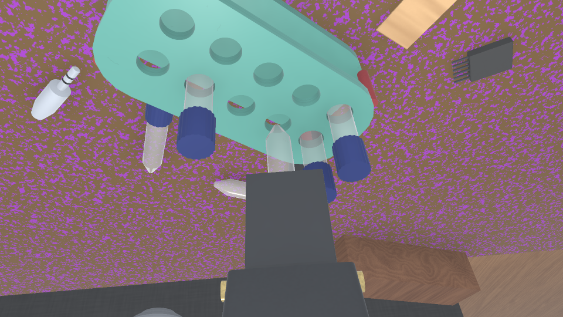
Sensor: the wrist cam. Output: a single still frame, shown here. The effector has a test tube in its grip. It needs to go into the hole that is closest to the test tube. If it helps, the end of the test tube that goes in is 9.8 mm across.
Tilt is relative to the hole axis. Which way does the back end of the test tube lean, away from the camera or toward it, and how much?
Toward the camera, 7 degrees.
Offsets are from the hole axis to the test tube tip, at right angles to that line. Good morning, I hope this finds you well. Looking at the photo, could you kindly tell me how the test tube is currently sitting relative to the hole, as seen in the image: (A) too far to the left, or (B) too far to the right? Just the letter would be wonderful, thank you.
A
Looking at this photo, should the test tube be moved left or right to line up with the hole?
It should be moved right.
